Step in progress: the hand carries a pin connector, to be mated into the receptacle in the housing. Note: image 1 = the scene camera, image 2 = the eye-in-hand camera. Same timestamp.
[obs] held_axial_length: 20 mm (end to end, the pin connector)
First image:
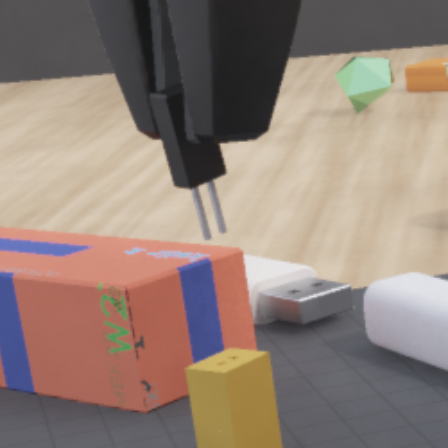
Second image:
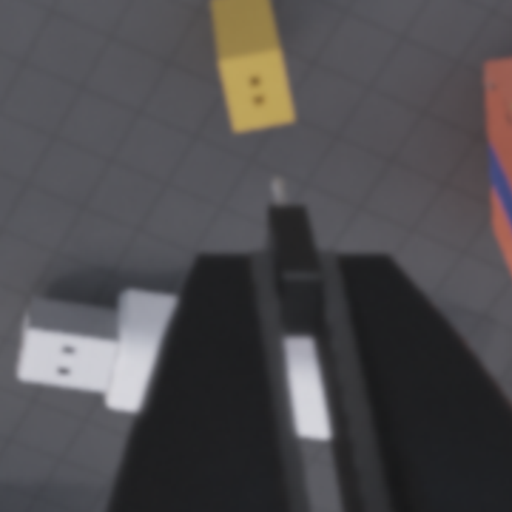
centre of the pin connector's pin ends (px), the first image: [215, 235]
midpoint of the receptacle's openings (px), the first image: [227, 360]
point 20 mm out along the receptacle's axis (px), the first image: [205, 211]
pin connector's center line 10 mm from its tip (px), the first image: [196, 162]
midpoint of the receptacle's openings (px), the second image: [257, 91]
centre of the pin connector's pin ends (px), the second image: [277, 193]
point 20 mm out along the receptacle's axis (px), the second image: [276, 204]
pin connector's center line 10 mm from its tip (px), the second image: [288, 246]
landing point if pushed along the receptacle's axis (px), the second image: [261, 101]
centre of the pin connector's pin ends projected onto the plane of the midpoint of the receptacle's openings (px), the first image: [233, 356]
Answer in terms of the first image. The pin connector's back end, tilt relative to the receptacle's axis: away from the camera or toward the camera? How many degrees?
5.9° toward
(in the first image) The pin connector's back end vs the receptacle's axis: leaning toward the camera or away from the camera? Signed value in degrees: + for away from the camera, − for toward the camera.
-5.9
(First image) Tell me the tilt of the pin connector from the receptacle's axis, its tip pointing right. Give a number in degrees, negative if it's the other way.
6.5
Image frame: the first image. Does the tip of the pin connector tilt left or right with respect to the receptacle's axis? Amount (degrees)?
6.5° right
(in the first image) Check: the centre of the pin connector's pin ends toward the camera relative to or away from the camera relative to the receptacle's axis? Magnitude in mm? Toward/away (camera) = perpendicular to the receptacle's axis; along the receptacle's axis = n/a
1.2 mm away
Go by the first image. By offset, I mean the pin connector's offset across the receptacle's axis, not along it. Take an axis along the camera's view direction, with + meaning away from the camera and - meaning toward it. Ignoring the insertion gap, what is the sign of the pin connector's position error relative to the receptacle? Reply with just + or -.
+
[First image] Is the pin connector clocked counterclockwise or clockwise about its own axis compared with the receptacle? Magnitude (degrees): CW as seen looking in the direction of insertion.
13.6° clockwise
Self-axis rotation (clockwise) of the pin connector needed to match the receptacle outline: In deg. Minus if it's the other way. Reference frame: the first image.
-13.6
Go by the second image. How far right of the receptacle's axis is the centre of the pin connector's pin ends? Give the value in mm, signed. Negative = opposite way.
0.2
